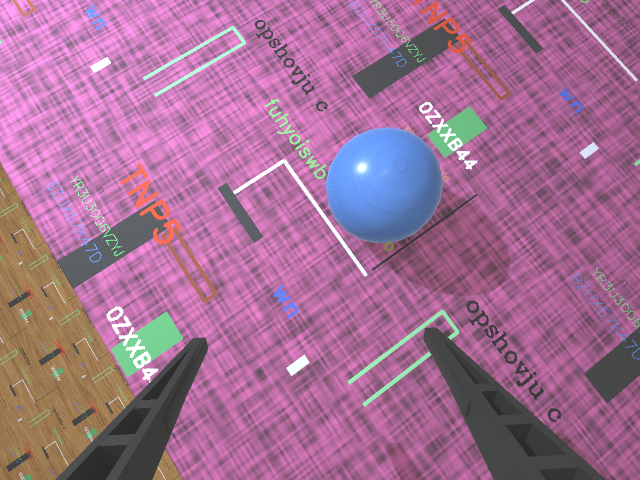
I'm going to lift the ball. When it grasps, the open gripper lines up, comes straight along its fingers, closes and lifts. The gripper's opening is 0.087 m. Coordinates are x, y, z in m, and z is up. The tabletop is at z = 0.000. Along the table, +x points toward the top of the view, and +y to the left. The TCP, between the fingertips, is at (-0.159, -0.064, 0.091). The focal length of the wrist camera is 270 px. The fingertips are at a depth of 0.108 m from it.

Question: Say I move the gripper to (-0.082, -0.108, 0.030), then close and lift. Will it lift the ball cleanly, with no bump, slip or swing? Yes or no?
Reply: Yes
